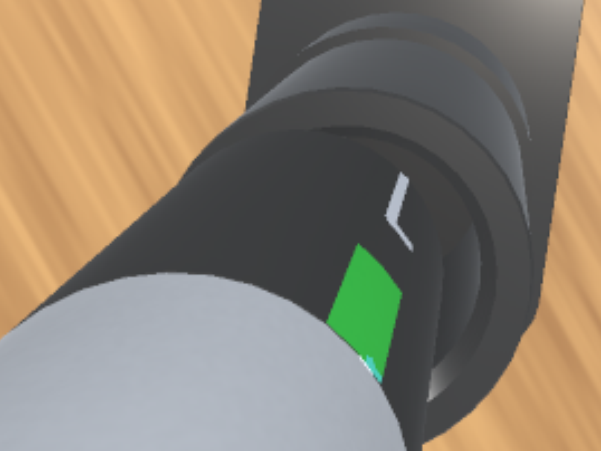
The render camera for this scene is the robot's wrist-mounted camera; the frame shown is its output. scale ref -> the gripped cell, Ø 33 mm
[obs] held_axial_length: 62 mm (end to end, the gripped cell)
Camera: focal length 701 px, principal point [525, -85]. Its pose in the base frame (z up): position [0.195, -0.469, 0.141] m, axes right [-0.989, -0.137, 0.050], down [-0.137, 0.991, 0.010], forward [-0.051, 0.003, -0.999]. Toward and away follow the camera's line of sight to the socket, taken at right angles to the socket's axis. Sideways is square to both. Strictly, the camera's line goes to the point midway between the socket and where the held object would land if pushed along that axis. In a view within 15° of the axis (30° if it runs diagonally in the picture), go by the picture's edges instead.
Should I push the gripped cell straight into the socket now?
No. Shift the gripped cell 5.2 mm right and 2.2 mm farther from the camera. Then guide it straight in.

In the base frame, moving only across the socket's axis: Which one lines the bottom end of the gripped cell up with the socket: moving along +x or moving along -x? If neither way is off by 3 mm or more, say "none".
-x

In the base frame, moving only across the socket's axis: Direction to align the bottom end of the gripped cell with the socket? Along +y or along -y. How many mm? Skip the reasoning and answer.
+y, 3.6 mm

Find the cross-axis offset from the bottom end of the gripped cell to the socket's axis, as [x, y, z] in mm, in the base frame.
[-4.4, 3.6, 0.0]

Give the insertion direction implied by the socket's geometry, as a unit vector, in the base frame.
[0.00, 0.00, -1.00]

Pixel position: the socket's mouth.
[343, 277]

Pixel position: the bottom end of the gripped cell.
[296, 274]

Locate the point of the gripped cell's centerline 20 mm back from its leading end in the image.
[230, 398]

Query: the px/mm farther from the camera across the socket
8.2

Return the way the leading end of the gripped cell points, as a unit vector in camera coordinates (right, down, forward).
[-0.05, -0.01, 1.00]

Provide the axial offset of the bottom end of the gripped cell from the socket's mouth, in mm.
6.9 mm

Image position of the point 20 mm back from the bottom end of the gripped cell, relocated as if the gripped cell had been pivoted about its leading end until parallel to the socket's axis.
[230, 398]

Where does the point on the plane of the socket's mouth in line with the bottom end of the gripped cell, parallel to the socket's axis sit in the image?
[312, 244]
